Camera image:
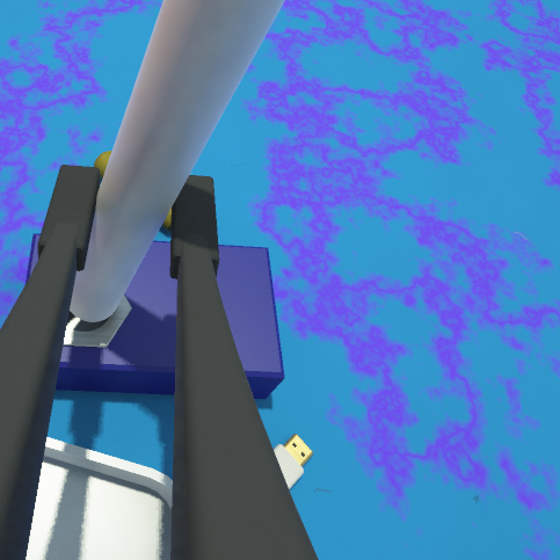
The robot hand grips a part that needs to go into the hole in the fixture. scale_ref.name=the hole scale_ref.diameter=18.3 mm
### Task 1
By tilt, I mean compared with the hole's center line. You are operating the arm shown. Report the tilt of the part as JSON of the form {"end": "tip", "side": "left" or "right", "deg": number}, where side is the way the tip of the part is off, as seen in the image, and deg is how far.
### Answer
{"end": "tip", "side": "left", "deg": 9}
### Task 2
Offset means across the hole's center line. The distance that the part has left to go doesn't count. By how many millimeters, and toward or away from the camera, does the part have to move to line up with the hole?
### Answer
1.1 mm toward the camera.
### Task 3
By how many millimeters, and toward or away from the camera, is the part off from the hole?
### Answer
1.1 mm away from the camera.
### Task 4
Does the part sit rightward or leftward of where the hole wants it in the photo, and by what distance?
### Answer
Rightward, 2.1 mm
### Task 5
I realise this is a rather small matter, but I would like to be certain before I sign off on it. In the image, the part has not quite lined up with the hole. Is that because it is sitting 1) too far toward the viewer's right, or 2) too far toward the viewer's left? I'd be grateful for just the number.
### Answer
1
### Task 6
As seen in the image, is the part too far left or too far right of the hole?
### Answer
Too far right
